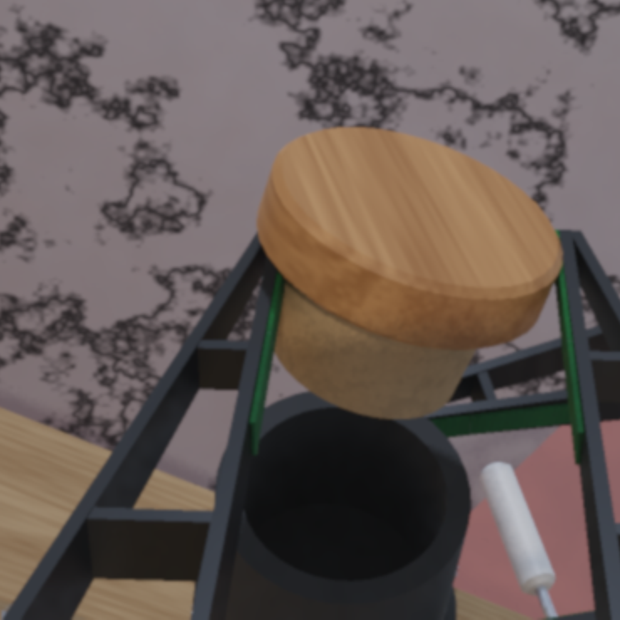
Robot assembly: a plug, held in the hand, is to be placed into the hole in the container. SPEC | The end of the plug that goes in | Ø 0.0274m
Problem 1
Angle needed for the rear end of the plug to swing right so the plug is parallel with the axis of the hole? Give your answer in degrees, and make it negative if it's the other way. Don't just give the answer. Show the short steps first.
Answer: Leading end at (363, 356)
20 mm back along its center line: (410, 231)
If it were straight, that would be at (380, 251)
The difference has a component of 26.7 px right
At about 8.0 px/mm, that's 26.7 / 8.0 = 3.3 mm
Its rear end leans asin(3.3 / 20) = 9° that way, so its leading end points left
Answer: -9
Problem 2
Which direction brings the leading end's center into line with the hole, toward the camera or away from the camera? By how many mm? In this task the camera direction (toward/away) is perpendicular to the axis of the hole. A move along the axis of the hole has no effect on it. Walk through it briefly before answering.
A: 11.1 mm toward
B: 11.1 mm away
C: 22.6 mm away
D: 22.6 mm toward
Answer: Leading end at (363, 356), hole at (344, 489)
Gap along the axis ≈ 14.4 mm
Pushed straight in, it lands at (352, 423)
Its miss has a component of 67.0 px away from the camera
Scale that way ≈ 6.01 px/mm
Offset = 67.0 / 6.01 = 11.1 mm
Answer: A
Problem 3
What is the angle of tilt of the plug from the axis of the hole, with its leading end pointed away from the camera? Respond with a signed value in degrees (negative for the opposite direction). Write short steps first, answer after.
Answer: Leading end at (363, 356)
20 mm back along its center line: (410, 231)
If it were straight, that would be at (380, 251)
The difference has a component of 31.2 px away from the camera
At about 5.69 px/mm, that's 31.2 / 5.69 = 5.5 mm
Its rear end leans asin(5.5 / 20) = 16° that way, so its leading end points toward the camera
Answer: -16
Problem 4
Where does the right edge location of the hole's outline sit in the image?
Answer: (446, 506)
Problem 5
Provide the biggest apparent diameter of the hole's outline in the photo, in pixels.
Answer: 207 px
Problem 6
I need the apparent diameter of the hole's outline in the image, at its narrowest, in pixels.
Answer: 172 px
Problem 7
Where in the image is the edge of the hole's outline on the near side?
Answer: (330, 579)
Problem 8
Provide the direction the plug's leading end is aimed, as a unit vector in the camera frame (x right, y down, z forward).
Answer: [-0.32, 0.84, 0.43]
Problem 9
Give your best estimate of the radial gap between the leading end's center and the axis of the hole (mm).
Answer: 11.2 mm
